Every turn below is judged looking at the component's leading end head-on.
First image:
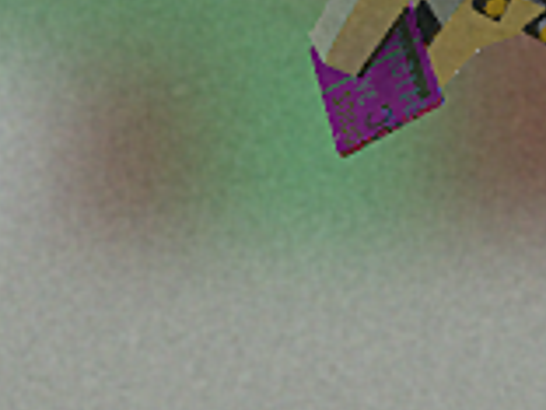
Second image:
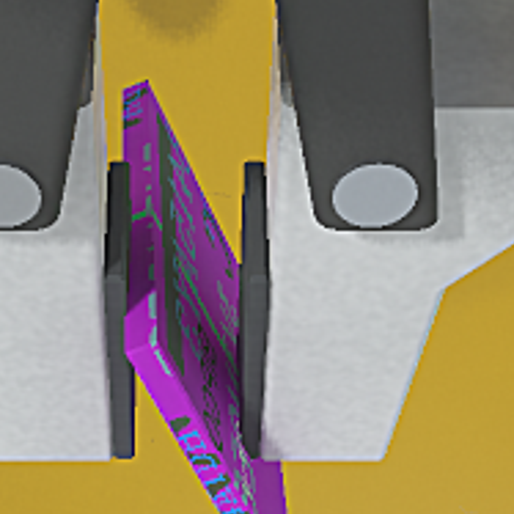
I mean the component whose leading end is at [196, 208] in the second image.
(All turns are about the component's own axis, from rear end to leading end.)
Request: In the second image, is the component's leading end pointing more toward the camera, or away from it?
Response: away
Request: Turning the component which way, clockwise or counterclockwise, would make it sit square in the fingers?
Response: counterclockwise
